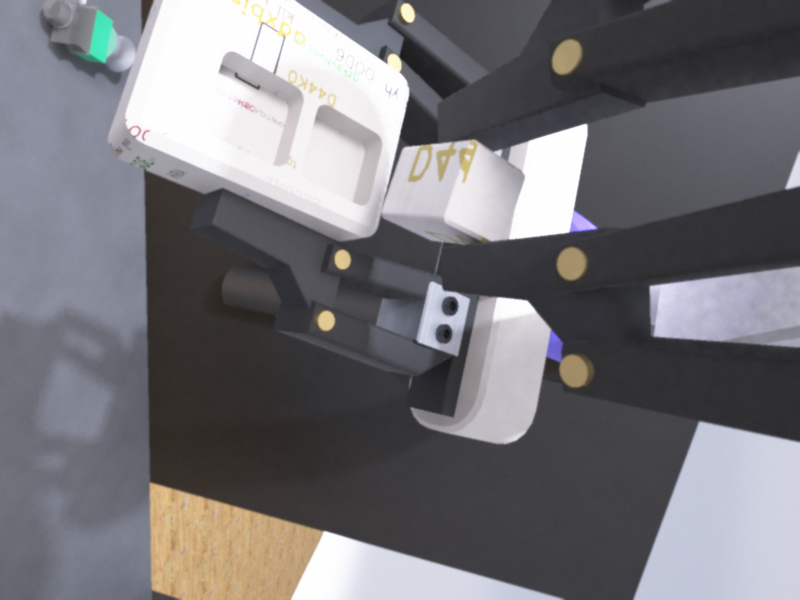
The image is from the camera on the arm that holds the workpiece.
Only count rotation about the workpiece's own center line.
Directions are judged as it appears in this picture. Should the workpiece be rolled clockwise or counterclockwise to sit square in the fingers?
Counterclockwise

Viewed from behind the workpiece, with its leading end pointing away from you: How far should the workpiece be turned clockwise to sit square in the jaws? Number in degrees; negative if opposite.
-18

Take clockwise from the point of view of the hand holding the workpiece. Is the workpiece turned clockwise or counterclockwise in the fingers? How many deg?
18 degrees clockwise

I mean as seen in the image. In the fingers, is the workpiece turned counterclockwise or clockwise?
Clockwise
